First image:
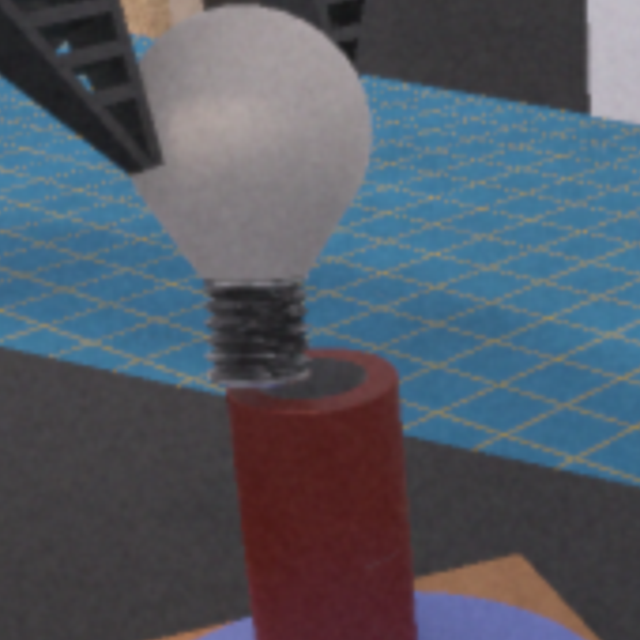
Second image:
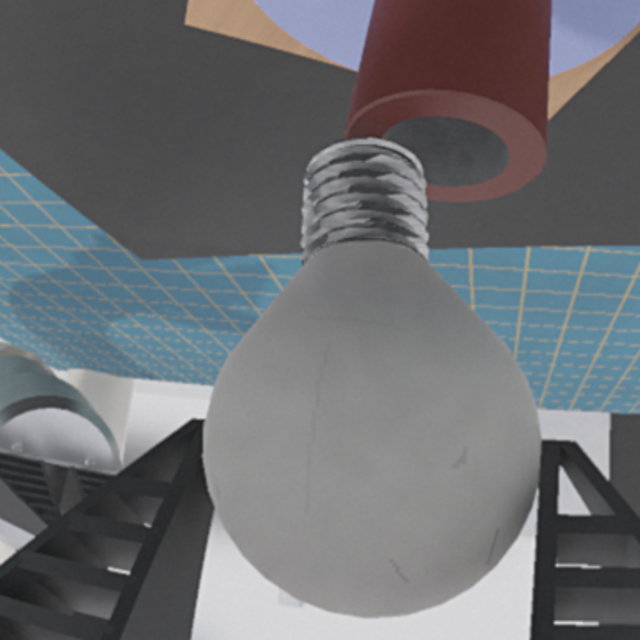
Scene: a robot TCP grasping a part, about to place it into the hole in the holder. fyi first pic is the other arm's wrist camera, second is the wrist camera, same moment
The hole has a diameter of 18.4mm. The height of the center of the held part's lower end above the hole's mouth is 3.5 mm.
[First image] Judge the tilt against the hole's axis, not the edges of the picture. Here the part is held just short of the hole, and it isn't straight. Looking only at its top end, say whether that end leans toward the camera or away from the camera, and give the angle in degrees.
Away from the camera, 11°
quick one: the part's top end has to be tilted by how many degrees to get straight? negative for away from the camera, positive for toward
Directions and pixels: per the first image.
+11°
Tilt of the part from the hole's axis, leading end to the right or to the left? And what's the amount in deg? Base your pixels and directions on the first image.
3 deg left
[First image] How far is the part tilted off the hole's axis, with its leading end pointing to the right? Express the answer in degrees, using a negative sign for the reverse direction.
-3
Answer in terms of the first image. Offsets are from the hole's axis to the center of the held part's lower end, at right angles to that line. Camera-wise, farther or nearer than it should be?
Nearer
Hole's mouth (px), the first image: [312, 378]
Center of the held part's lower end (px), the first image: [259, 378]
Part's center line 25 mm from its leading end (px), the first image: [252, 223]
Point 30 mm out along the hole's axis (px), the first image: [295, 204]
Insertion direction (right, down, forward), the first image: [0.02, 0.92, 0.40]
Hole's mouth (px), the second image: [444, 154]
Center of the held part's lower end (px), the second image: [364, 172]
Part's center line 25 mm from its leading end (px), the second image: [367, 335]
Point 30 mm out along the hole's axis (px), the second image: [423, 360]
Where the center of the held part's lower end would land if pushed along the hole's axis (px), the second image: [368, 151]
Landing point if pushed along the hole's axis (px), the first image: [262, 398]
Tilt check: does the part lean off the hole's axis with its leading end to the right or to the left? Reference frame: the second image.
Left
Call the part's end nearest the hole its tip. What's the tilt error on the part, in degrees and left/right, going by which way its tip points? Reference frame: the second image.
8° left
